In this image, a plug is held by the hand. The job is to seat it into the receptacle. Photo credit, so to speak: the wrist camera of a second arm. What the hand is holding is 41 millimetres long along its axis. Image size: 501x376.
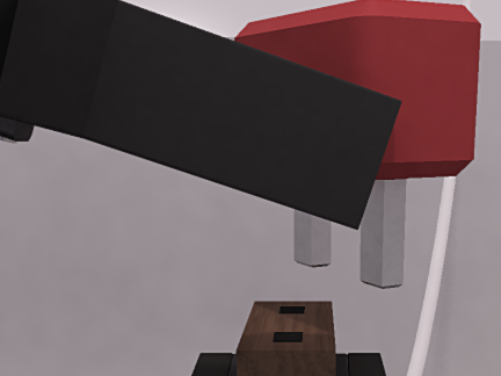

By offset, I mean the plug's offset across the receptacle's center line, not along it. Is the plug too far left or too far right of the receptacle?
right

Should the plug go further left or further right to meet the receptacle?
left

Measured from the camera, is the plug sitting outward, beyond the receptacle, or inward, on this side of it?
Inward

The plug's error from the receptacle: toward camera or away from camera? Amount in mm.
Toward camera, 4.8 mm.
